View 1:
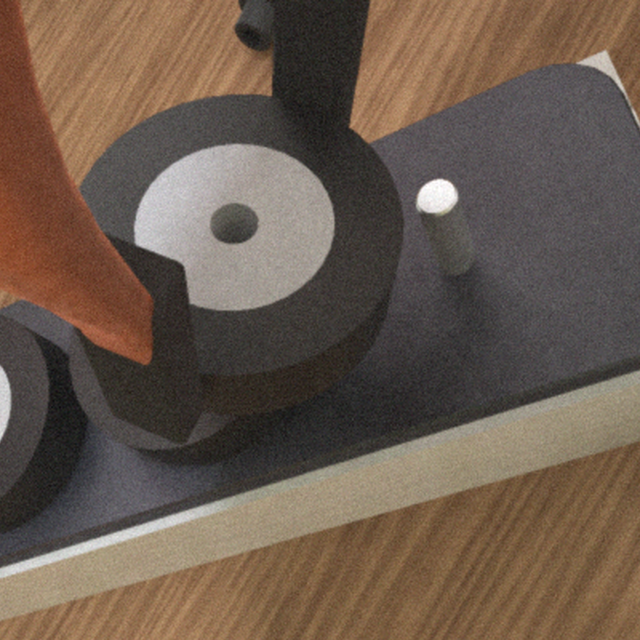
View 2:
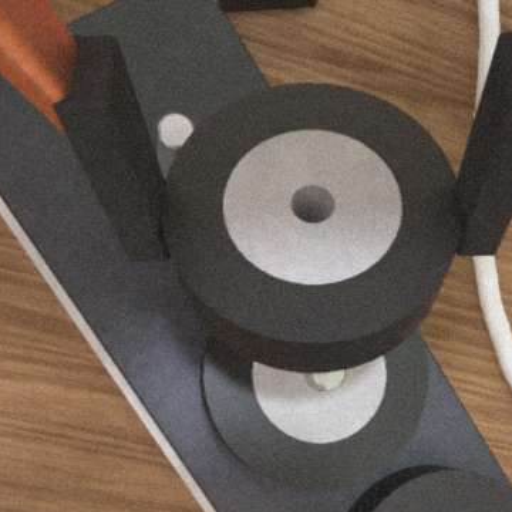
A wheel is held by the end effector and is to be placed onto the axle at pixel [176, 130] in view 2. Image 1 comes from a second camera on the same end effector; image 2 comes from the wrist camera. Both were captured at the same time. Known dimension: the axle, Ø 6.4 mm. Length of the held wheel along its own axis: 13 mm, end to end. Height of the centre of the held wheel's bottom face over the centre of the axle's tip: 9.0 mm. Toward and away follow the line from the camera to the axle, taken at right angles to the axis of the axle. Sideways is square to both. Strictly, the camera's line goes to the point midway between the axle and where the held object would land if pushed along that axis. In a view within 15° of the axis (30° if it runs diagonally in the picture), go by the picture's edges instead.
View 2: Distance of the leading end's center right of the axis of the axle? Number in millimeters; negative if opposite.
28.5
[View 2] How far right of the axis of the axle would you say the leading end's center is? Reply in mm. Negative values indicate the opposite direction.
28.5
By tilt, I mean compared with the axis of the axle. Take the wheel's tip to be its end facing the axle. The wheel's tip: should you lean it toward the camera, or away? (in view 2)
away
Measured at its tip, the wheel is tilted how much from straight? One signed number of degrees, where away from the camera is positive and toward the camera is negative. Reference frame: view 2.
-12°
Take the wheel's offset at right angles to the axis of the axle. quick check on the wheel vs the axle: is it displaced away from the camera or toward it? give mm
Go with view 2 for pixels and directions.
toward the camera, 12.3 mm
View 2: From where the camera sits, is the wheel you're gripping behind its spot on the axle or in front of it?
In front
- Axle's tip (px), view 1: (435, 196)
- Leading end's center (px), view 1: (240, 279)
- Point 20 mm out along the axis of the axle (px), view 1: (408, 110)
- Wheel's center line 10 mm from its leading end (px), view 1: (235, 238)
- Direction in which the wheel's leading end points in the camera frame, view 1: [0.04, 0.35, 0.94]
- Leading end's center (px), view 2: (312, 249)
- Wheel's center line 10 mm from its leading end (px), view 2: (312, 216)
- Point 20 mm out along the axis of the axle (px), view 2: (180, 74)
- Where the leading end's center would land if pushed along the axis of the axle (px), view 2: (300, 261)
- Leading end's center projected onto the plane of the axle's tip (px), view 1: (263, 304)
